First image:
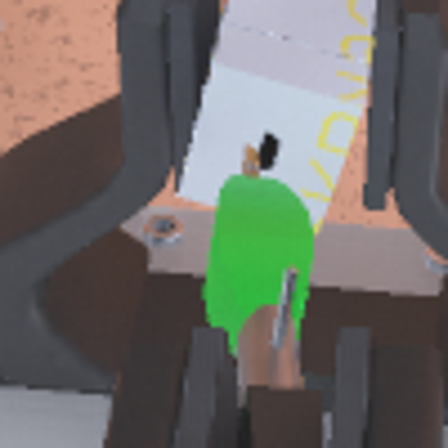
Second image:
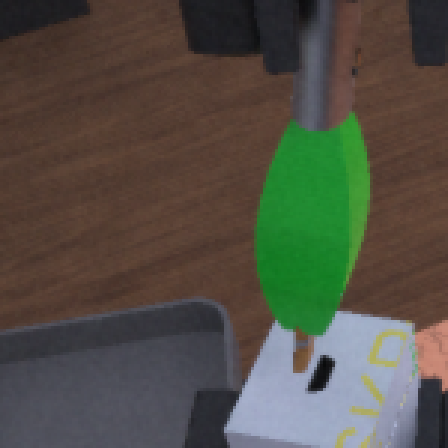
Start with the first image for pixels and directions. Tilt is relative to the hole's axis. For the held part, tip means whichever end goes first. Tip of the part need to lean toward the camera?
Yes
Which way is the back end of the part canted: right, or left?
It's canted right.
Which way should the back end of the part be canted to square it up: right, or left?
It should be canted left.
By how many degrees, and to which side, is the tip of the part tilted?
9° to the left
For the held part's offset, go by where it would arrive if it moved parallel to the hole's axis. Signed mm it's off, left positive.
1.4 mm
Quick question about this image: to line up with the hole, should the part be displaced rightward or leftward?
It should be displaced rightward.
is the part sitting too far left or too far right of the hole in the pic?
too far left
